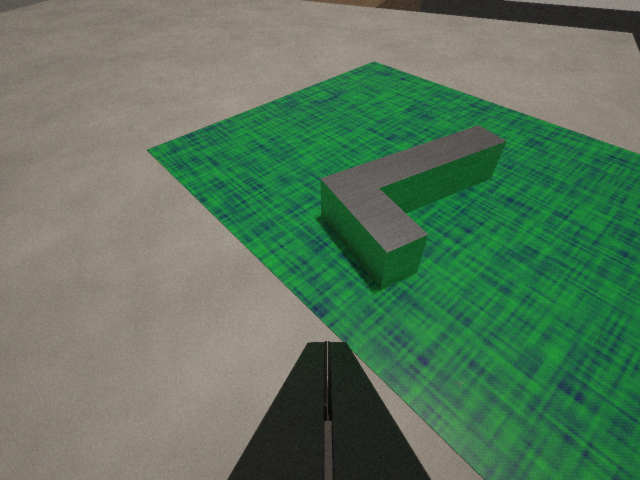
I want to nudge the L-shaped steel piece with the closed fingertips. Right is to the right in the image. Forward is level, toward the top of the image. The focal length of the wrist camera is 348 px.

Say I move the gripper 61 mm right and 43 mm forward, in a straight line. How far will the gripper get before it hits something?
All the way

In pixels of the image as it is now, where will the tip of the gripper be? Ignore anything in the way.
[458, 257]

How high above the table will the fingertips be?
24 mm

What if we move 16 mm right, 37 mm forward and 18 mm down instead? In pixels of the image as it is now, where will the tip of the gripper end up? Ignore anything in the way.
[359, 293]

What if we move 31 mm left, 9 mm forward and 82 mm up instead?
[184, 140]

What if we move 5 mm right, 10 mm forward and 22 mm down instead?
[337, 348]

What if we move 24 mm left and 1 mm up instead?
[263, 347]

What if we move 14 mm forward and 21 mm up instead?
[326, 283]

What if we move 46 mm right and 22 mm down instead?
[436, 371]

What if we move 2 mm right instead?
[331, 347]

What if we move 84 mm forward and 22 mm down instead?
[325, 230]
